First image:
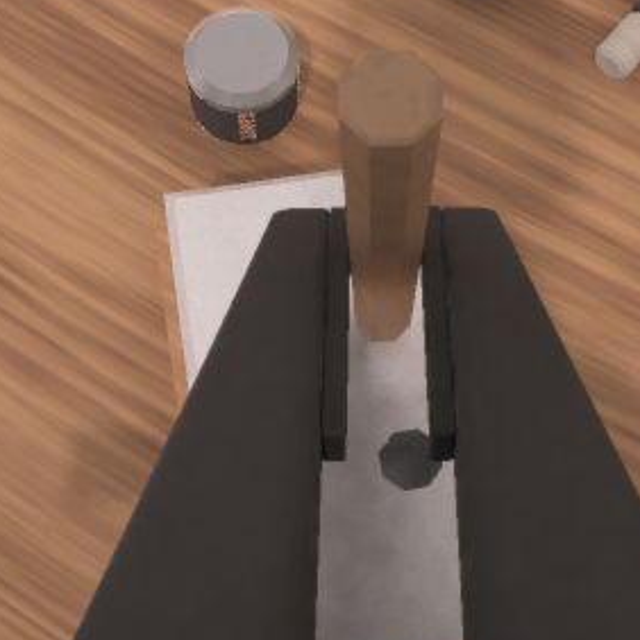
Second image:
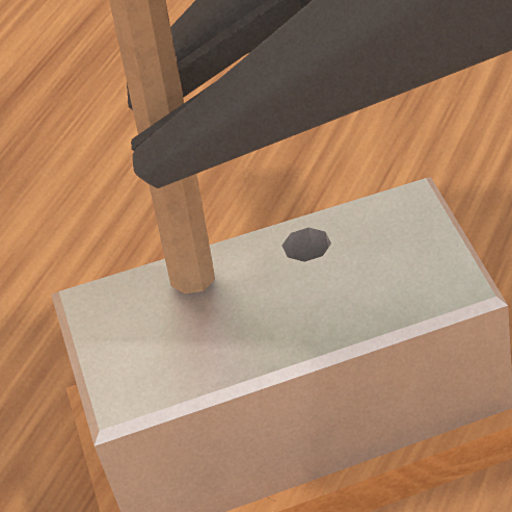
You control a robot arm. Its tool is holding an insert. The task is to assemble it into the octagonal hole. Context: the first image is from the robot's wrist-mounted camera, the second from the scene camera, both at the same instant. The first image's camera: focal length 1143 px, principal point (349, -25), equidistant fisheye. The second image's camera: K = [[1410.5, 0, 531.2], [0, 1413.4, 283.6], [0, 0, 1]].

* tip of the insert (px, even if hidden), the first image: (382, 315)
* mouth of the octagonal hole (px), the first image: (410, 459)
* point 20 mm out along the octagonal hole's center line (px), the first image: (425, 438)
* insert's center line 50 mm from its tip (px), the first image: (386, 222)
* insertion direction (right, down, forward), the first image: [-0.04, 0.53, 0.85]
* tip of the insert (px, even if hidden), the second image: (192, 277)
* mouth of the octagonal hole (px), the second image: (306, 244)
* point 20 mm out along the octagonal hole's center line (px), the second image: (290, 164)
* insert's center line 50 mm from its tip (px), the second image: (151, 67)
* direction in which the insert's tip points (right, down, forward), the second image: [-0.05, 0.66, 0.75]
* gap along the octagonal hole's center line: 0.5 mm
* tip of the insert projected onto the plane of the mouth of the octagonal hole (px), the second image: (193, 279)
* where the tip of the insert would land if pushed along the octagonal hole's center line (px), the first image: (382, 316)
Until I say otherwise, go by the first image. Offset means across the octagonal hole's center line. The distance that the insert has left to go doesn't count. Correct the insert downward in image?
Yes
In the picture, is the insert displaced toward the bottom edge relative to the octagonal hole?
No
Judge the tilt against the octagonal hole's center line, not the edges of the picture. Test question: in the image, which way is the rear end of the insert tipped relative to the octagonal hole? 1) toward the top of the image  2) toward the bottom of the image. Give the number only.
2
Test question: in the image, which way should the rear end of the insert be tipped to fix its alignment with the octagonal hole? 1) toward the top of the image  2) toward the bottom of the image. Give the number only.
1
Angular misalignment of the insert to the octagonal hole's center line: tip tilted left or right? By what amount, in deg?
right, 3.7°
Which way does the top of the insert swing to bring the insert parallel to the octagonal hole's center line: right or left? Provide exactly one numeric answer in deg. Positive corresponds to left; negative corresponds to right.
-3.7
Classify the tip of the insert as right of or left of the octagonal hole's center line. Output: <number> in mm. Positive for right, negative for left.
-3.8
